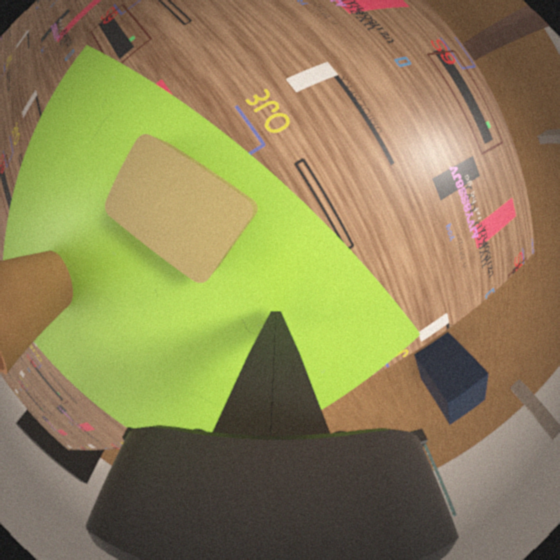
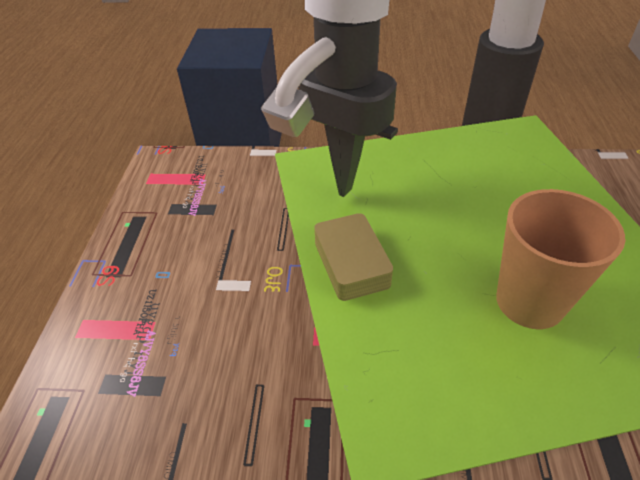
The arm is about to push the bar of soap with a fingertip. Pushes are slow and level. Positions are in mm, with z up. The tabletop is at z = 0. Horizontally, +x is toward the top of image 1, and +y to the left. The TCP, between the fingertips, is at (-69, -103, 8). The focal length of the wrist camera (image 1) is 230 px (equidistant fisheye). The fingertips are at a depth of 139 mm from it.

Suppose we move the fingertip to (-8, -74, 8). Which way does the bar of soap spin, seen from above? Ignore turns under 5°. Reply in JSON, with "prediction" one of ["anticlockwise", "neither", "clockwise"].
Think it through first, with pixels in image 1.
The push goes from (276, 321) to (222, 219).
In image 1, it goes mostly up.
The center of mass is at (177, 205).
The push's line passes right of the center of mass.
Pushing up, right of the center of mass, turns it counterclockwise.
Answer: {"prediction": "anticlockwise"}

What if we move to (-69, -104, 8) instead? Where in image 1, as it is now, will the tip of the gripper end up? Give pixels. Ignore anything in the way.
(278, 321)

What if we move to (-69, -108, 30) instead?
(286, 342)

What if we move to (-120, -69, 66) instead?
(215, 446)

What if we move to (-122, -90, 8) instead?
(259, 382)

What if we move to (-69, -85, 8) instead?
(247, 321)

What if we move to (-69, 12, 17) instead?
(114, 319)
